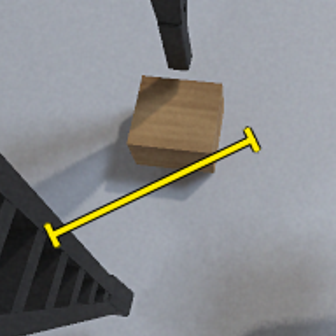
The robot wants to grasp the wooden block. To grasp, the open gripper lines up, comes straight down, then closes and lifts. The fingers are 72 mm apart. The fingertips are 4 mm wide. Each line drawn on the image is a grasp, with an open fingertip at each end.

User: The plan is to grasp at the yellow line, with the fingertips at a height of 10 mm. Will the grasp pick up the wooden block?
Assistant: No.
